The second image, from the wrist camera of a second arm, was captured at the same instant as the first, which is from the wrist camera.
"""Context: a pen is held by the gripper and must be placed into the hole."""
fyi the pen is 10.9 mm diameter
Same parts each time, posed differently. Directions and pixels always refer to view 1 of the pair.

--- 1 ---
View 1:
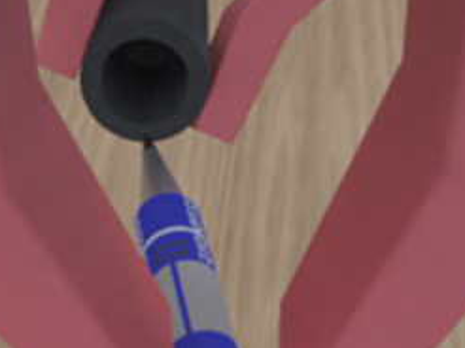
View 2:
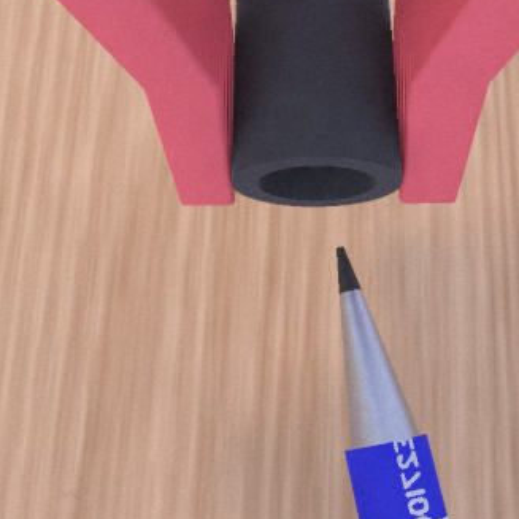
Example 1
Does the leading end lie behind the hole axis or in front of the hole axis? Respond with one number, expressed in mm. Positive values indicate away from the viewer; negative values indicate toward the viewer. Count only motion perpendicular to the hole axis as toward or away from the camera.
6.7
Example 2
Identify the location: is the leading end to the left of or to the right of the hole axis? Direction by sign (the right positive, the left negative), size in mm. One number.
1.3
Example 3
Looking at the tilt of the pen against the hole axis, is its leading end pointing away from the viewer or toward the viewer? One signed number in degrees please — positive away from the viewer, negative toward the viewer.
-3.7
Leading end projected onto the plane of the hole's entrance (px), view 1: (147, 117)

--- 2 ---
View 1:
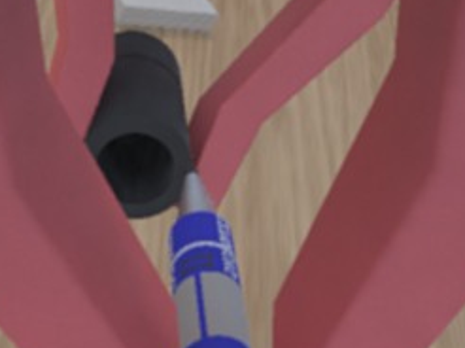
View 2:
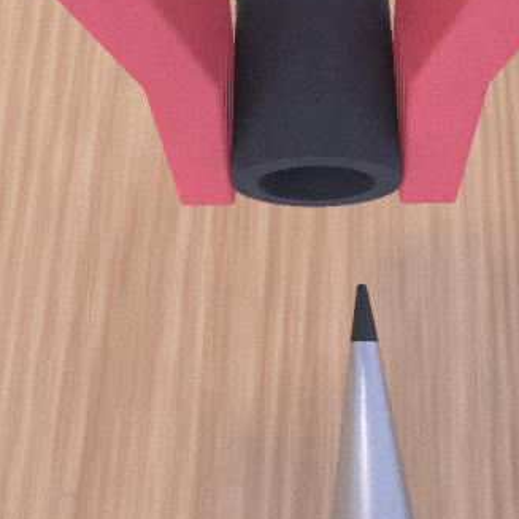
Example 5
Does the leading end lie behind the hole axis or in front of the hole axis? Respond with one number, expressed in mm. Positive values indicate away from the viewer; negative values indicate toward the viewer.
-9.2
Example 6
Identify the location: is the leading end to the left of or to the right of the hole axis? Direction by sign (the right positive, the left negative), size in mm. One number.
11.1
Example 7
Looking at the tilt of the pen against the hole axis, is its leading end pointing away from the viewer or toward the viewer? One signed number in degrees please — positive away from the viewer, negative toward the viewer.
0.0
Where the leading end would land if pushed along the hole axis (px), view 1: (185, 124)

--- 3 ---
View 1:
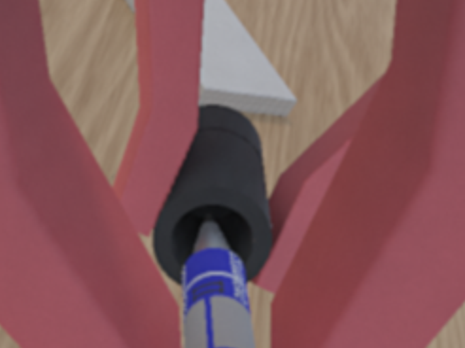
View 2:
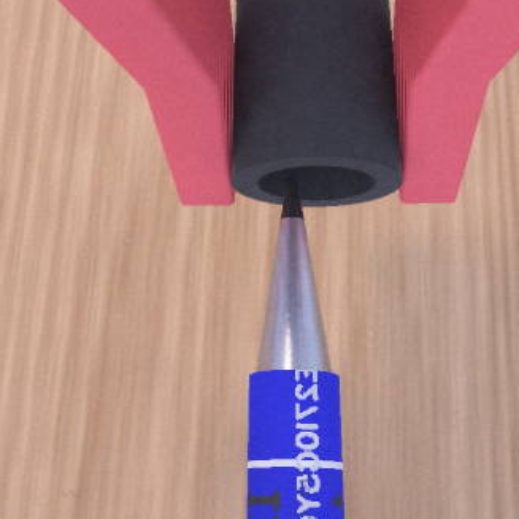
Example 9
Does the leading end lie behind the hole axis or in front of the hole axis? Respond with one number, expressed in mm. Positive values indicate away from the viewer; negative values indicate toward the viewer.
-5.9
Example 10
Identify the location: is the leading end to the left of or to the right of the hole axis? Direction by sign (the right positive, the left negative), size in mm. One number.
-0.6
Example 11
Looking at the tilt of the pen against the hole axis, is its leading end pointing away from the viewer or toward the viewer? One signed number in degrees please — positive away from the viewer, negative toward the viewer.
3.1
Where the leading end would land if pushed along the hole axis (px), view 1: (208, 215)
